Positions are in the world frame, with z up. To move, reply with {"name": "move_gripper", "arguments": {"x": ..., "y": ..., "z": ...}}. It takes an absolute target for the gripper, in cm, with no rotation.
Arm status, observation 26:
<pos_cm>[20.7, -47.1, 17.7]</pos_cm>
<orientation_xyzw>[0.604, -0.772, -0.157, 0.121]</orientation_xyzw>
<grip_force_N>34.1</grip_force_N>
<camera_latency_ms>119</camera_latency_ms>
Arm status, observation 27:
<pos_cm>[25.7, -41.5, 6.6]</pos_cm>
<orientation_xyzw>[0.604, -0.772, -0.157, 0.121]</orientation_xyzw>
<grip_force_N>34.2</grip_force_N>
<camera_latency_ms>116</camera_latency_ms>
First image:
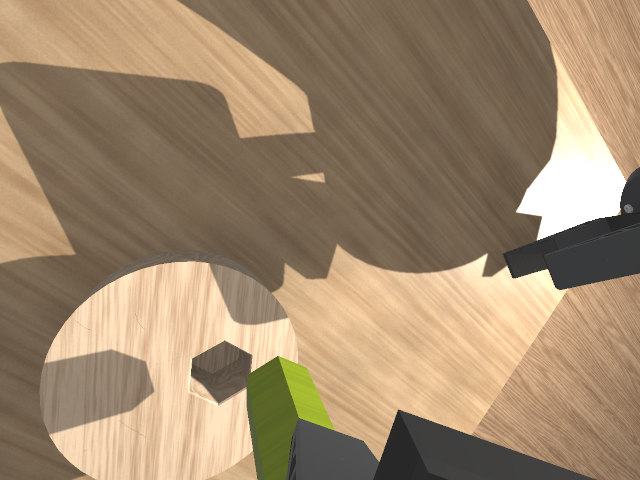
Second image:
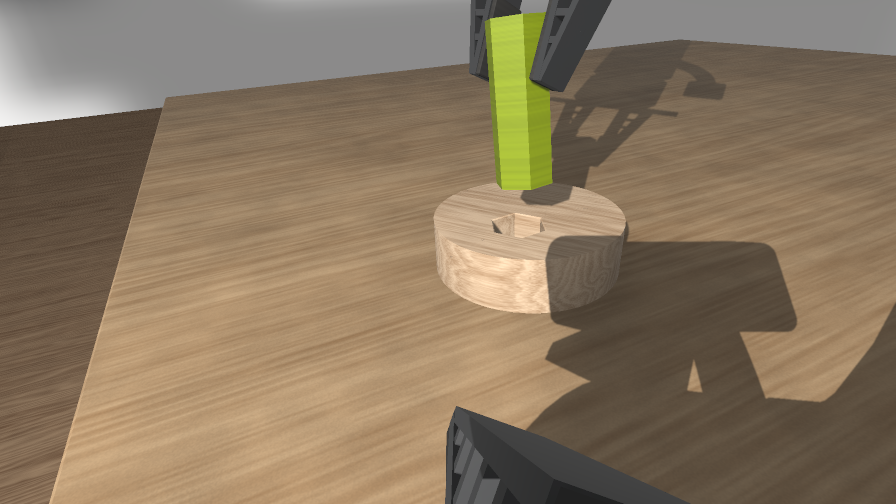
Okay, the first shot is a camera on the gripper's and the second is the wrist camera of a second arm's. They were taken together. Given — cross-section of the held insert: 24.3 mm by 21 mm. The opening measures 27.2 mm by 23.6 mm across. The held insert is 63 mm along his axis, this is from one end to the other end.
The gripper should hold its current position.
{"name": "move_gripper", "arguments": {"x": 25.7, "y": -41.5, "z": 6.6}}
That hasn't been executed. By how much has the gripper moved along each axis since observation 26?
[5.0, 5.6, -11.1]
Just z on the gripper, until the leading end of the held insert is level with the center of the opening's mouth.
{"name": "move_gripper", "arguments": {"x": 25.7, "y": -41.5, "z": 3.8}}
